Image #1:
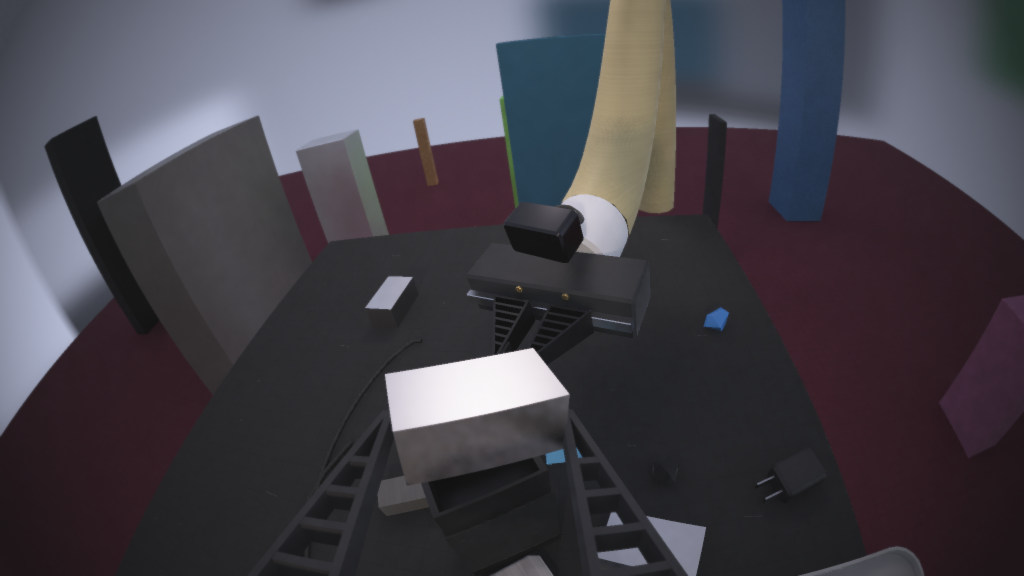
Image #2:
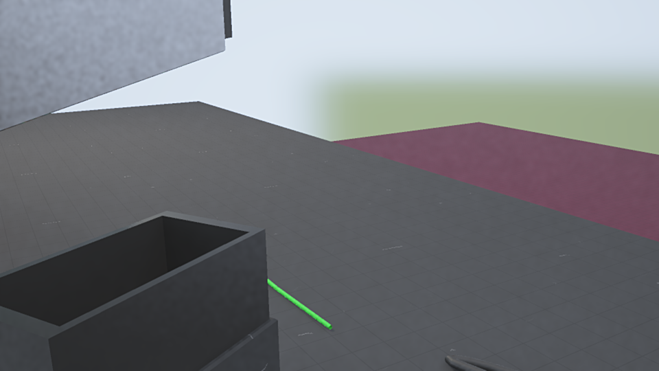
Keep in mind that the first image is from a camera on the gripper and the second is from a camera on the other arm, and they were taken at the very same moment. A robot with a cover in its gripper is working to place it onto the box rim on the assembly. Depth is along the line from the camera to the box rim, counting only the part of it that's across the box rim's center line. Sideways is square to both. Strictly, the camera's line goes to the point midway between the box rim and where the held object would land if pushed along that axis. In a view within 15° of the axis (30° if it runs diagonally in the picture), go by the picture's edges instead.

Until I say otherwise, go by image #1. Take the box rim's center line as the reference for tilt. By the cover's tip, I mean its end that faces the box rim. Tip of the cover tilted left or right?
Left

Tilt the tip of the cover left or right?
Right

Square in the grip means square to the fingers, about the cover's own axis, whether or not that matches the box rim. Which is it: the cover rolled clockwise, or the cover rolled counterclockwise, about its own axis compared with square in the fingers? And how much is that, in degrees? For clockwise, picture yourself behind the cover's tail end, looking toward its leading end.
counterclockwise, 18.2 deg

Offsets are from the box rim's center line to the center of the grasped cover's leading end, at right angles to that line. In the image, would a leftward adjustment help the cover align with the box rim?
Yes

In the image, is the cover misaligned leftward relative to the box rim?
No

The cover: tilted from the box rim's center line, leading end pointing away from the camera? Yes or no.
no

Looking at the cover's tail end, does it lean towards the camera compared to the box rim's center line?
no

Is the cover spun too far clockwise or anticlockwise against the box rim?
clockwise

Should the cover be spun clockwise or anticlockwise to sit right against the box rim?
anticlockwise

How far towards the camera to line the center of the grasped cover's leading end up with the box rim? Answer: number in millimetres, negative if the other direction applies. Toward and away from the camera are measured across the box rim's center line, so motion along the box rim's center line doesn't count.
-9.4
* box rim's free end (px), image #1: x=479, y=469
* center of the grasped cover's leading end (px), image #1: x=476, y=439
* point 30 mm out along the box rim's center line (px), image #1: x=465, y=435
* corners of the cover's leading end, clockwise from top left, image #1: x=396, y=426, x=532, y=399, x=564, y=449, x=406, y=486
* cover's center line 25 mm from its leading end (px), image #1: x=472, y=388
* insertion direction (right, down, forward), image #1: [0.13, 0.81, 0.58]
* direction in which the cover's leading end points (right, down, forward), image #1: [0.01, 0.93, 0.38]
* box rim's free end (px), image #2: x=122, y=258
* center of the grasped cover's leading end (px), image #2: x=54, y=72
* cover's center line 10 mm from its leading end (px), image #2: x=43, y=20
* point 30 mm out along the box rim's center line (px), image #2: x=105, y=112
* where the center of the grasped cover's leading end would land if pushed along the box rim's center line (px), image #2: x=78, y=255
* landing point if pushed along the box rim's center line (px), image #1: x=492, y=482
